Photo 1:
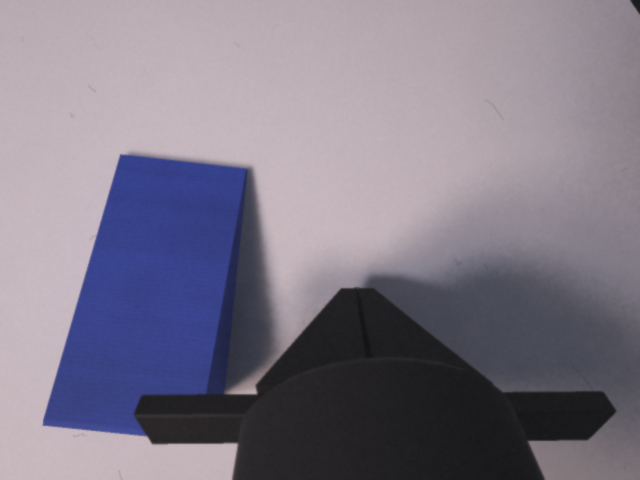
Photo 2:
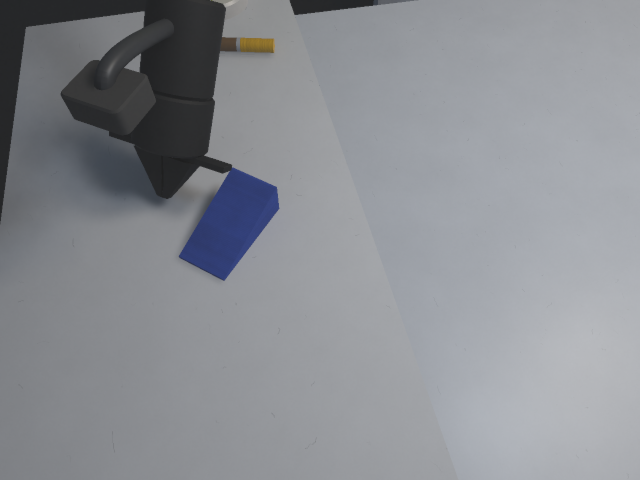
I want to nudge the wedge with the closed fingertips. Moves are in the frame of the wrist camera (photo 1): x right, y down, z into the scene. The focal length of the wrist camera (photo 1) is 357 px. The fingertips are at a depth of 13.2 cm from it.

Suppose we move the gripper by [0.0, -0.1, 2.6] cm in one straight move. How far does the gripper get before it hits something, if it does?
About 1.2 cm
